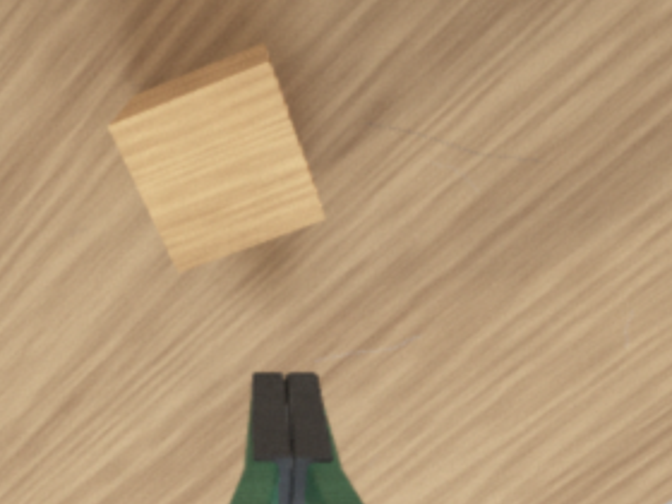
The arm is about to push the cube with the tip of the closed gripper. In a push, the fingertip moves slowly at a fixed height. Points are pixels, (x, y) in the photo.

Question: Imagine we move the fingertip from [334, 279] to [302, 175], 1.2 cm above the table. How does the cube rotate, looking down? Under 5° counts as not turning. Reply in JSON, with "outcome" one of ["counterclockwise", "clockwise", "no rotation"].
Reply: {"outcome": "counterclockwise"}
